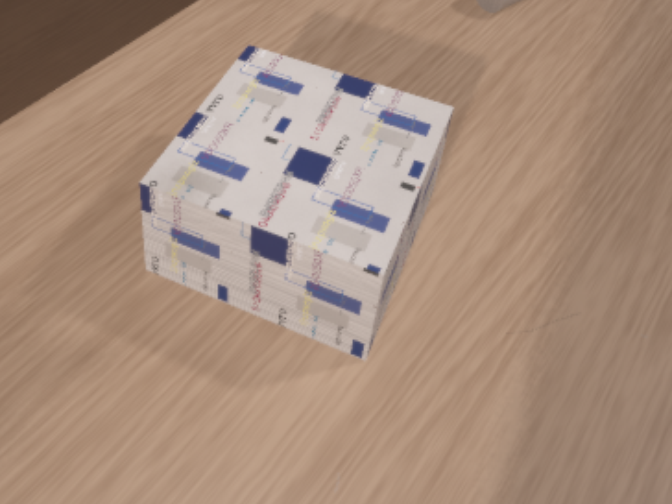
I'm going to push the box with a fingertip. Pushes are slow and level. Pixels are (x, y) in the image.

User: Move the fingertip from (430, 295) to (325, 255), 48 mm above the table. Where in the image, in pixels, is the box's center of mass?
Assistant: (301, 187)

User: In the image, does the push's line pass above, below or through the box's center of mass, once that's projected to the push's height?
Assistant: Below it

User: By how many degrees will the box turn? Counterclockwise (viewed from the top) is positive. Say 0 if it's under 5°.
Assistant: -15
